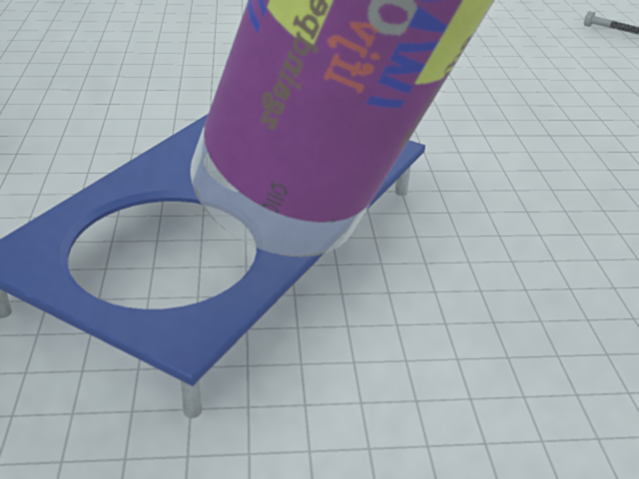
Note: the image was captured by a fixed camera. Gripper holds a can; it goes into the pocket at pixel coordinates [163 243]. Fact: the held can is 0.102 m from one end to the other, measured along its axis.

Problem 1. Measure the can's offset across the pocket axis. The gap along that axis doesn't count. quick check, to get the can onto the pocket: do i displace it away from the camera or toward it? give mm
away from the camera, 18.1 mm

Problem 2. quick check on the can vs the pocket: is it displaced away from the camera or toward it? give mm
toward the camera, 18.1 mm

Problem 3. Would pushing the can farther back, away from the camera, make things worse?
No

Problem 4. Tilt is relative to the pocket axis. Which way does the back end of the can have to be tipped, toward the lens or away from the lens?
Away from the lens

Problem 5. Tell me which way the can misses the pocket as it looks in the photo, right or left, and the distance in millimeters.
Right, 32.5 millimeters

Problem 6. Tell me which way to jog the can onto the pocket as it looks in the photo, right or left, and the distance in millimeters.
Left, 32.5 millimeters

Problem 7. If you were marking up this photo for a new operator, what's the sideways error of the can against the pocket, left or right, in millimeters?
Right, 32.5 mm

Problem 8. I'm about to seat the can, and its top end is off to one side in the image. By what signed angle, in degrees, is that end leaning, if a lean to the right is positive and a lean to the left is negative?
17°

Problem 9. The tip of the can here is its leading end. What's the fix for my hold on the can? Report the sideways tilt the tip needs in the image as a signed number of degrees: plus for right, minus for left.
17°
